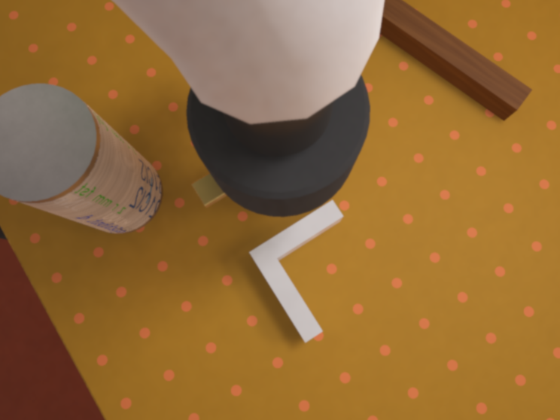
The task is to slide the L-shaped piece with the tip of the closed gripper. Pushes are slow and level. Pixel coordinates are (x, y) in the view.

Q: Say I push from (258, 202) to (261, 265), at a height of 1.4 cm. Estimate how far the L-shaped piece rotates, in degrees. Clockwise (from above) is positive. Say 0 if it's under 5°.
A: -10
